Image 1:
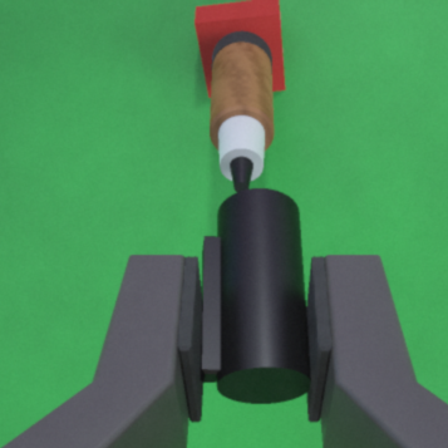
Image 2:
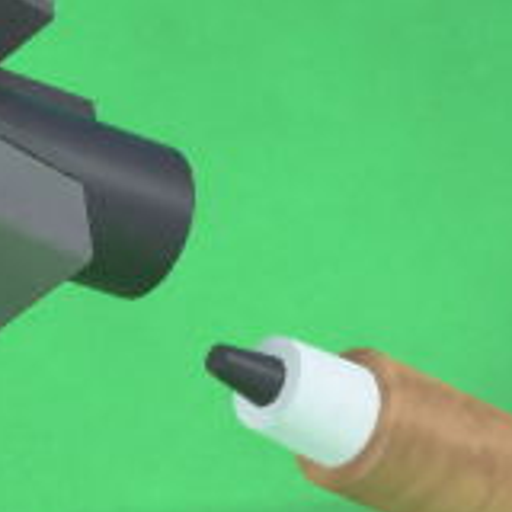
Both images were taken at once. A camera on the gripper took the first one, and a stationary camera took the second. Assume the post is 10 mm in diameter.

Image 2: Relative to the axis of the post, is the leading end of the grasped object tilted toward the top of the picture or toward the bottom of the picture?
Up

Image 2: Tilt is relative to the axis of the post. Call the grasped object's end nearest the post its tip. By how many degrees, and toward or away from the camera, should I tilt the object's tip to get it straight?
3.6 degrees, away from the camera.

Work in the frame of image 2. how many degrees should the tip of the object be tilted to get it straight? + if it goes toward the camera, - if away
-3.6°

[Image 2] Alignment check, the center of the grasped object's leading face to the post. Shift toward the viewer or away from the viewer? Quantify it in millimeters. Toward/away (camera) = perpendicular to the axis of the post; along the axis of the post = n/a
Away, 11.1 mm

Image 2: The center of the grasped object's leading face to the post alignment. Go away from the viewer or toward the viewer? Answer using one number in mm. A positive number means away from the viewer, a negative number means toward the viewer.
11.1
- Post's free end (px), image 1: (241, 187)
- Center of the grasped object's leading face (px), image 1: (258, 214)
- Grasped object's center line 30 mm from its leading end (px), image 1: (264, 381)
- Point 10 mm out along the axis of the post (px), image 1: (241, 224)
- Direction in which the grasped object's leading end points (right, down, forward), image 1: [-0.02, -0.89, 0.45]
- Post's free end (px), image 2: (216, 358)
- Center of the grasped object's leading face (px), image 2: (149, 223)
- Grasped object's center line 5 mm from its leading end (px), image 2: (101, 206)
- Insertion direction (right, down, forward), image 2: [0.76, 0.41, 0.50]
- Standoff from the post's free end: 20.9 mm
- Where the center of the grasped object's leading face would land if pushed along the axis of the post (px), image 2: (323, 306)
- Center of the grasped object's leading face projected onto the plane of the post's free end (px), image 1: (257, 132)
